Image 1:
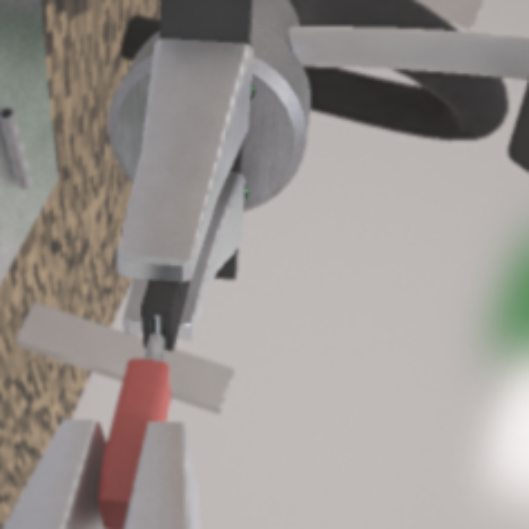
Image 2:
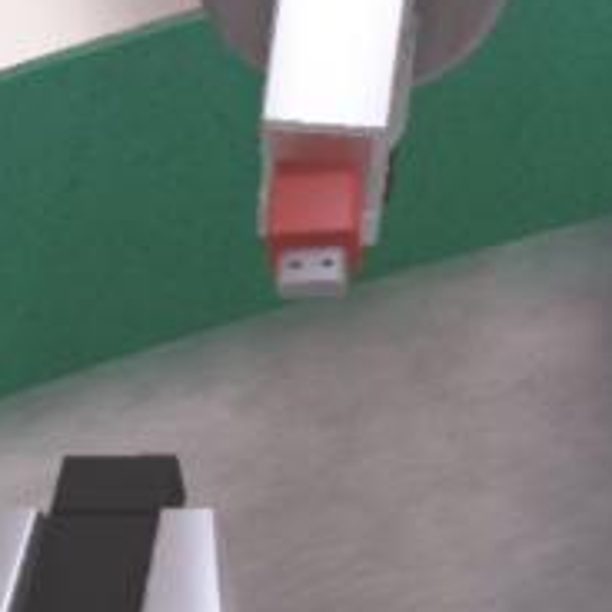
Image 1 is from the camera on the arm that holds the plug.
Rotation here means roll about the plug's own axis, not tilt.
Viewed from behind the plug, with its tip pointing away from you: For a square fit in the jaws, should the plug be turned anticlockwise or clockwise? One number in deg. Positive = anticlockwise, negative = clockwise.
8
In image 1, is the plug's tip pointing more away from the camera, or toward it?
away
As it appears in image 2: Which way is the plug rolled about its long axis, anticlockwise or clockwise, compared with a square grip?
anticlockwise
